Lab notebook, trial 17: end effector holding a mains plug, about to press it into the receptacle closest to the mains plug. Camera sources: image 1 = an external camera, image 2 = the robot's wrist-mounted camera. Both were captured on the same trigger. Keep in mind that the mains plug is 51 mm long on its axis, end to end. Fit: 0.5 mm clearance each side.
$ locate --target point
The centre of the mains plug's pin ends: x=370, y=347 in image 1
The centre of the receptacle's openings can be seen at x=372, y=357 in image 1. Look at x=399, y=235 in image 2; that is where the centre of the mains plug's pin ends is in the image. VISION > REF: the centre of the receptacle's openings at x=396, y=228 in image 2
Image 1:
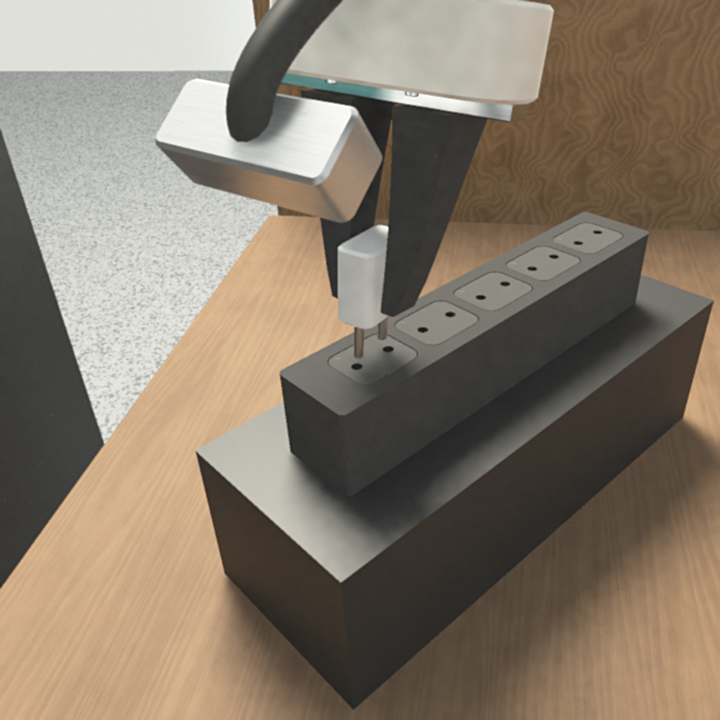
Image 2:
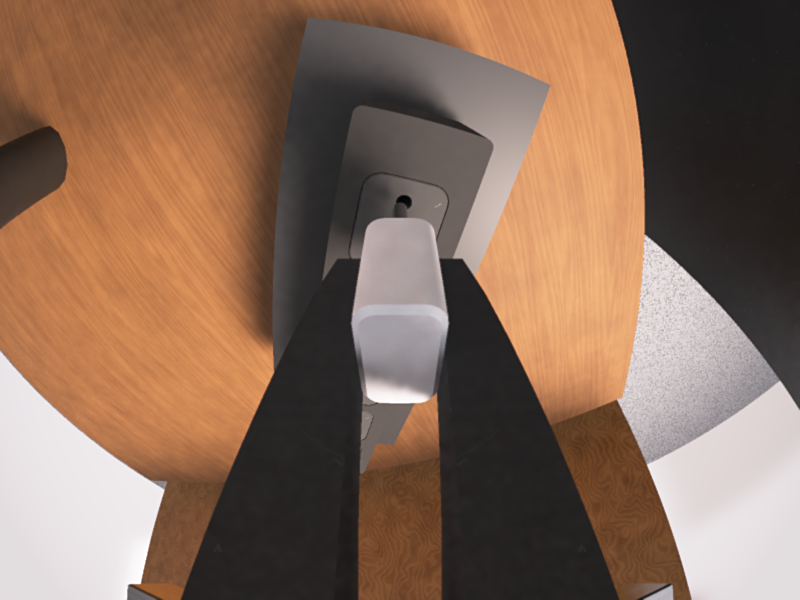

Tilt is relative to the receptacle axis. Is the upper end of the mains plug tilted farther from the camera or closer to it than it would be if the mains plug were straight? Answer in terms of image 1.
farther
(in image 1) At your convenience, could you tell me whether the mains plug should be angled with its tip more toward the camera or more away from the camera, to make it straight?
Away
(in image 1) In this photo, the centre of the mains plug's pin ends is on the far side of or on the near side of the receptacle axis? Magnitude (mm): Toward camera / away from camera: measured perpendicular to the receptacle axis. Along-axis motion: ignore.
far side, 0.4 mm
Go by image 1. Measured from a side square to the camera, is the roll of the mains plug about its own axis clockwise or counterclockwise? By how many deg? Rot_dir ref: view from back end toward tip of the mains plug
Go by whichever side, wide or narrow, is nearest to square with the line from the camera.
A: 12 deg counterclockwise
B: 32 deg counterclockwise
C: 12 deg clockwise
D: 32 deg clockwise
D
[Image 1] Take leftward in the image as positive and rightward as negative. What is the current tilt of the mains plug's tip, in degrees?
4°
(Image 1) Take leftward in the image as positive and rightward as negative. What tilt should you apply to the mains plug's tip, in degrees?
-4°
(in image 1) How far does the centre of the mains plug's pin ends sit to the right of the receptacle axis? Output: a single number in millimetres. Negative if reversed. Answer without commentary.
-0.8
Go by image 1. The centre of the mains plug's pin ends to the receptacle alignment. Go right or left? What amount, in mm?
right, 0.8 mm
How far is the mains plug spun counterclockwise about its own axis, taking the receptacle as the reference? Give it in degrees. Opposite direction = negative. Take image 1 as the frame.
+14
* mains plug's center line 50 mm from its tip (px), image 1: x=373, y=241
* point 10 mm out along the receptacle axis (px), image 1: x=371, y=338
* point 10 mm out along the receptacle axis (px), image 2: x=397, y=241
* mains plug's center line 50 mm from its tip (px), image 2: x=399, y=362
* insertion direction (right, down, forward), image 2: [-0.03, -0.60, 0.80]
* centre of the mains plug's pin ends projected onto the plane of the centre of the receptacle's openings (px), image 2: x=399, y=228
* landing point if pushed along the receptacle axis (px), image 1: x=370, y=357
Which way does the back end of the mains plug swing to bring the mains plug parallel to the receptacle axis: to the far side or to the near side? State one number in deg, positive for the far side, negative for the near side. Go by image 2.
-5
